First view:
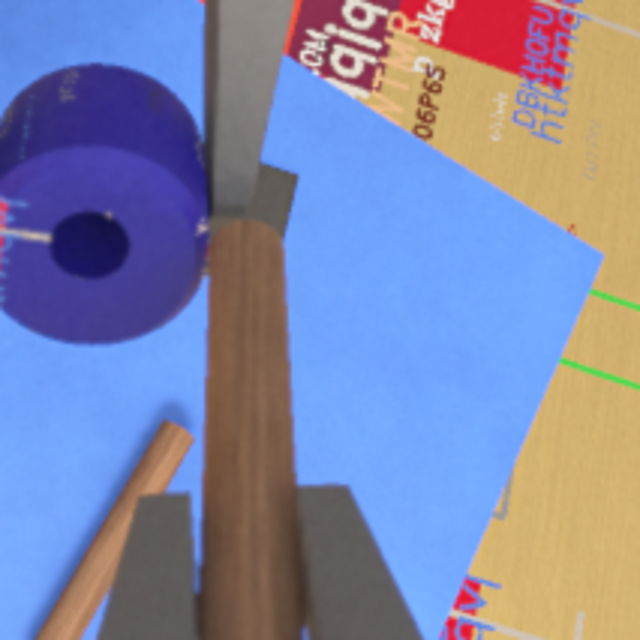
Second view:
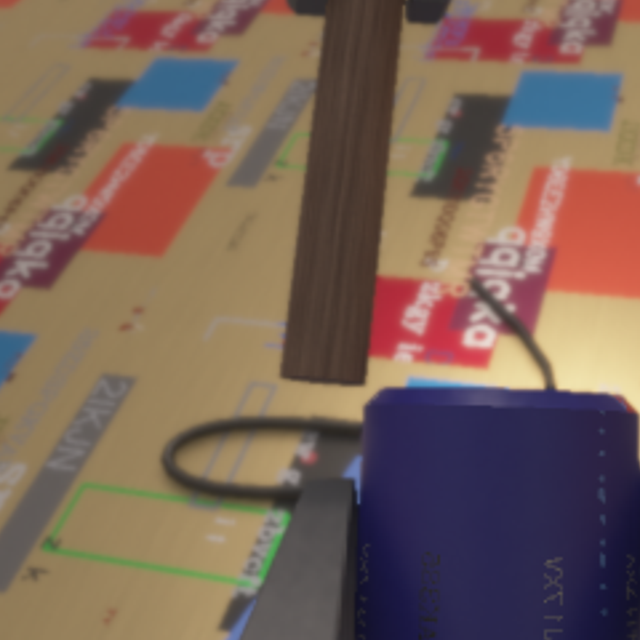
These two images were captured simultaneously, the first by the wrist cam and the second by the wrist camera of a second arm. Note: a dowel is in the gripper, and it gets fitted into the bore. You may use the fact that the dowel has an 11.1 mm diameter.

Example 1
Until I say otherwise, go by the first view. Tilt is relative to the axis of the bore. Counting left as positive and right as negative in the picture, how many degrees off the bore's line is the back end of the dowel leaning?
3°
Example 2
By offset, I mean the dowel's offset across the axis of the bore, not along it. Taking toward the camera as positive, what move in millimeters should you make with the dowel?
1.1 mm
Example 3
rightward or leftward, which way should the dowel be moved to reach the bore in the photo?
leftward
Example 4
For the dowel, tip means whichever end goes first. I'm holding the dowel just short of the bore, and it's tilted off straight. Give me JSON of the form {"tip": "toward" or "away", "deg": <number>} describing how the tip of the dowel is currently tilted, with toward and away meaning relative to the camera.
{"tip": "toward", "deg": 2}
